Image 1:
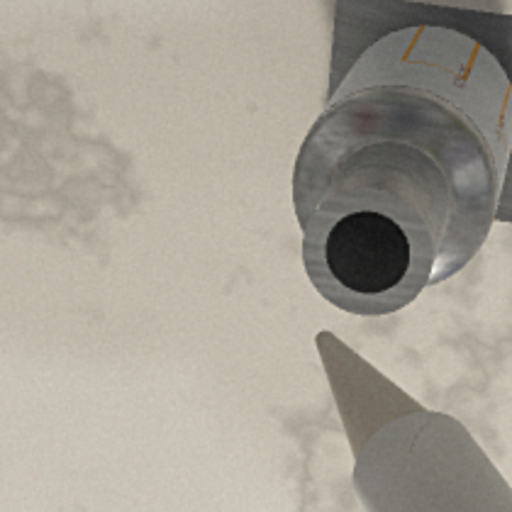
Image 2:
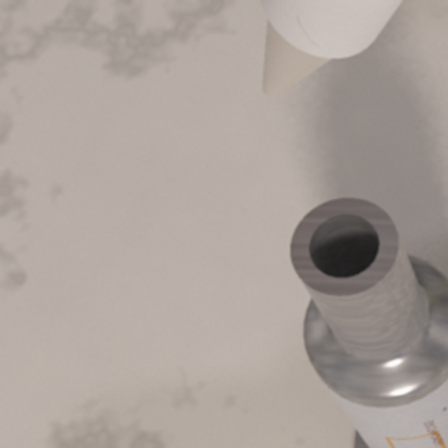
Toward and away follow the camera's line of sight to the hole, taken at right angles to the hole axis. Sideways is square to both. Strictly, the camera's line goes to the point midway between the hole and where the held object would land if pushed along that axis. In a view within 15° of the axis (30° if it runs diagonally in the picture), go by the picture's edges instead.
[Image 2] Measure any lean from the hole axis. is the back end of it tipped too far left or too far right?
right

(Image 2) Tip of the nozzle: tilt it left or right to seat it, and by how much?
Right by 19°

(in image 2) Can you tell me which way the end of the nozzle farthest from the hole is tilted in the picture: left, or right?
Right

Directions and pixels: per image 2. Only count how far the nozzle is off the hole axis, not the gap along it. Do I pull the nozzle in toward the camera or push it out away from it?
Pull it in toward the camera, 1 mm.

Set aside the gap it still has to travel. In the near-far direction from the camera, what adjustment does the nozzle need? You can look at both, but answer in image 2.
Move it nearer the camera.

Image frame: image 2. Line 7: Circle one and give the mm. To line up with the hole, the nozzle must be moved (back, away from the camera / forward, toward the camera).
Forward, toward the camera, 1 mm

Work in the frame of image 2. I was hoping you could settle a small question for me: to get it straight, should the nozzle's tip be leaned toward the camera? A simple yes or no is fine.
Yes

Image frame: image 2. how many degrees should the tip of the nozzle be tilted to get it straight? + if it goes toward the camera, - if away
+23°
